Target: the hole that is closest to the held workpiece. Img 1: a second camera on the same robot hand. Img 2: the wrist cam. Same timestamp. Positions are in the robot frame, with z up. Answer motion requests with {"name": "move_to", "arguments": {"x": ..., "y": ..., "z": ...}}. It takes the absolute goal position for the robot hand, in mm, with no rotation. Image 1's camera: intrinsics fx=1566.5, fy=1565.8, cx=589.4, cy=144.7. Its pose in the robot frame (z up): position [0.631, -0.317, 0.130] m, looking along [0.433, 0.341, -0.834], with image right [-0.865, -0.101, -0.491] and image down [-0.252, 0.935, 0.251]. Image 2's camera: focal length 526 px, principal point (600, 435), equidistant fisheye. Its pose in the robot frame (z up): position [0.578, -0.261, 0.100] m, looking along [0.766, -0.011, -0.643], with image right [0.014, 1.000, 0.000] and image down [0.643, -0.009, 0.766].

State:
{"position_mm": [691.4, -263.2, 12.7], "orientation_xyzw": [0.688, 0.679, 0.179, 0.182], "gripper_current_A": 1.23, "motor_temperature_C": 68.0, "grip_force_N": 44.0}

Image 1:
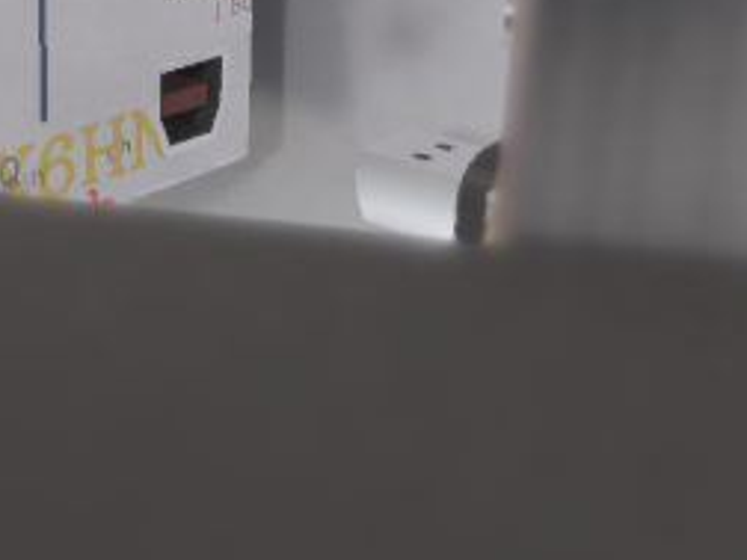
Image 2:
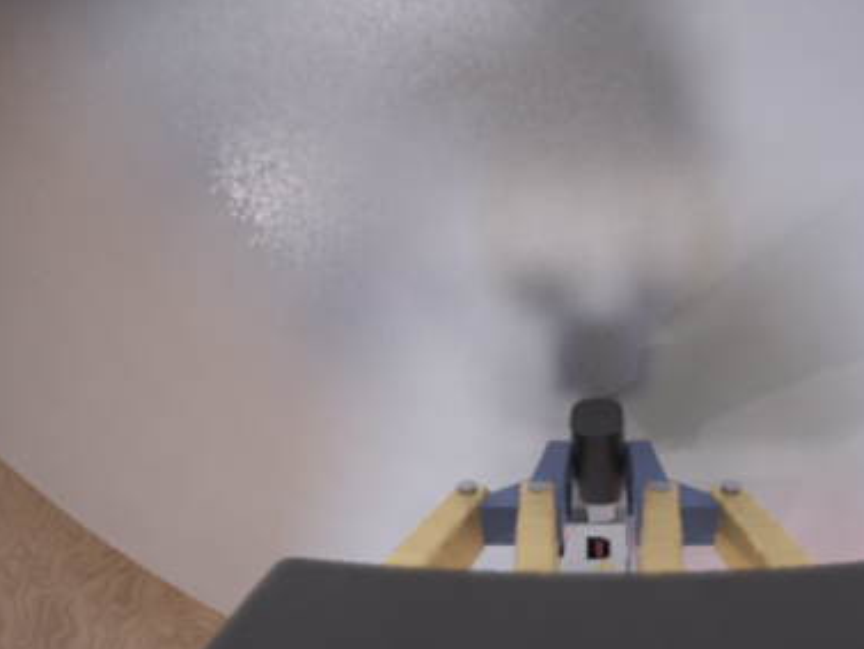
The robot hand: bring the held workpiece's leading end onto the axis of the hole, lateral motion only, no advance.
{"name": "move_to", "arguments": {"x": 691.4, "y": -264.4, "z": 12.7}}

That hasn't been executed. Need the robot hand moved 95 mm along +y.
{"name": "move_to", "arguments": {"x": 691.4, "y": -168.2, "z": 12.7}}
